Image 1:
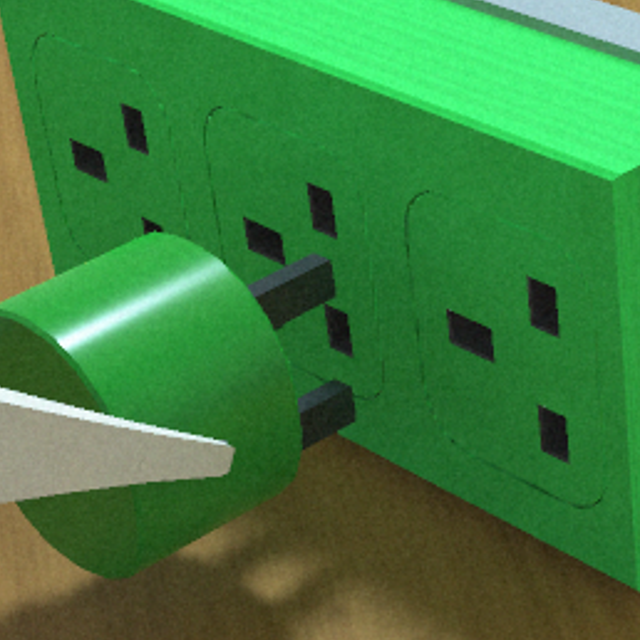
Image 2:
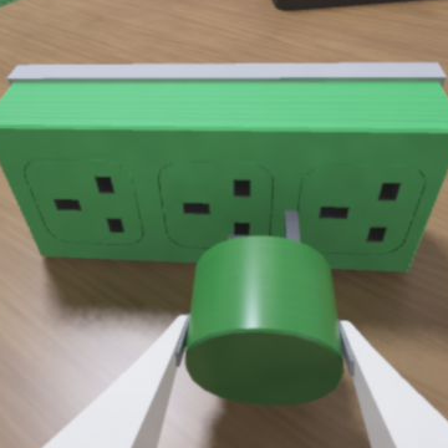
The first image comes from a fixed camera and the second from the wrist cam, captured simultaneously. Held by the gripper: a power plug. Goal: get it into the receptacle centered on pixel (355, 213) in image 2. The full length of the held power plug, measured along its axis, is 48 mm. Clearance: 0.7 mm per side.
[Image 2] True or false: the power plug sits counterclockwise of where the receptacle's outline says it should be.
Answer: True.

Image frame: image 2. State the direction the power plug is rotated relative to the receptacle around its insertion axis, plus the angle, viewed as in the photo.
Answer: counterclockwise, 2°

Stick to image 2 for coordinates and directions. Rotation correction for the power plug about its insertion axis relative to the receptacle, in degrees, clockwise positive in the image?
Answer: +2

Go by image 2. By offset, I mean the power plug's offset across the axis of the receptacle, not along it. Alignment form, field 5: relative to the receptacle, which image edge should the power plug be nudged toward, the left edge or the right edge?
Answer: Right edge

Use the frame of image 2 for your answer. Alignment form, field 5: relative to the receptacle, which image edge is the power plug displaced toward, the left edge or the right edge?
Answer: Left edge

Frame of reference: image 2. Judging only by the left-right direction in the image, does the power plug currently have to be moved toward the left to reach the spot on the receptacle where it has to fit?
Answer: No
